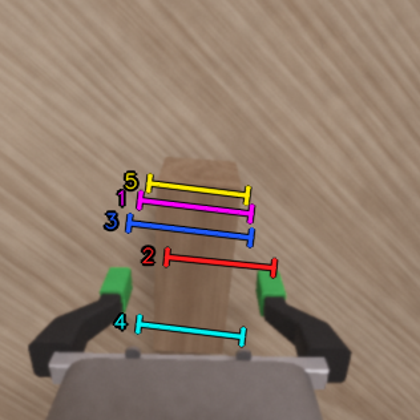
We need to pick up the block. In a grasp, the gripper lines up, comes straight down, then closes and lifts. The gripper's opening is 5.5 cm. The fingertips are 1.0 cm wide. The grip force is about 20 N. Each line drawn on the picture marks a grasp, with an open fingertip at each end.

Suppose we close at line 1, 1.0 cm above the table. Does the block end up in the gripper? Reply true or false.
true
